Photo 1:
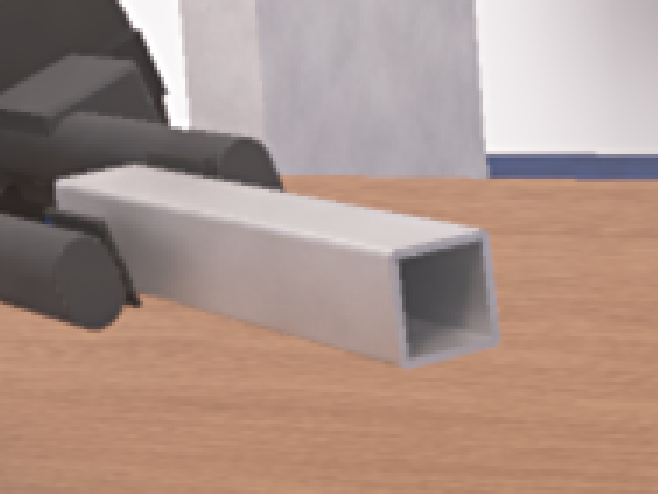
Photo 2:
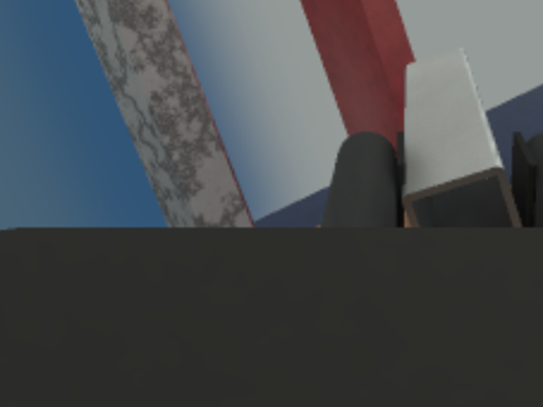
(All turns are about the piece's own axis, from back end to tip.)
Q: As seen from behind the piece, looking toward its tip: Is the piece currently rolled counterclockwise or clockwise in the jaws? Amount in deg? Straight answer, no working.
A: 19° counterclockwise
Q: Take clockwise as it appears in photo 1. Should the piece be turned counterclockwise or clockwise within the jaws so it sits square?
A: counterclockwise
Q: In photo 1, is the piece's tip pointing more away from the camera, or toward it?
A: toward
